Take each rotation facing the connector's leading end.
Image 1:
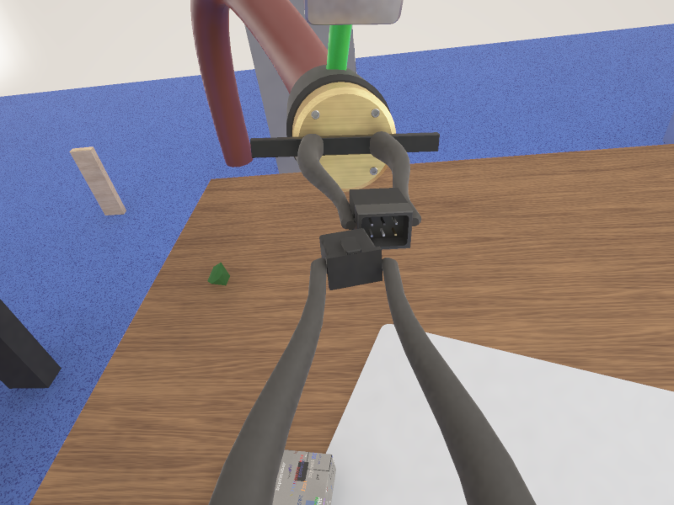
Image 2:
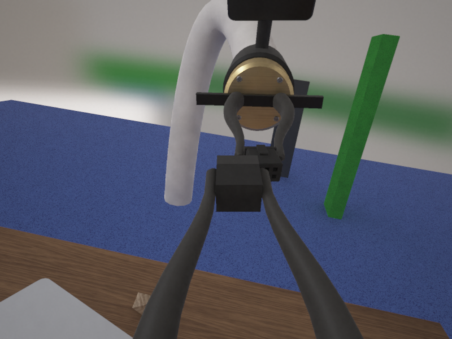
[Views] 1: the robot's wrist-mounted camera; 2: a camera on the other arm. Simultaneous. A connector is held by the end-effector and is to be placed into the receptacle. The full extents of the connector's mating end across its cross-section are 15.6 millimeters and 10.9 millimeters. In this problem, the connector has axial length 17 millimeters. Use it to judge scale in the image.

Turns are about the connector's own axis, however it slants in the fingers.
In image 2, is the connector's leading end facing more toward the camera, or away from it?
toward
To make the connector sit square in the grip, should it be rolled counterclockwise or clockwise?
counterclockwise
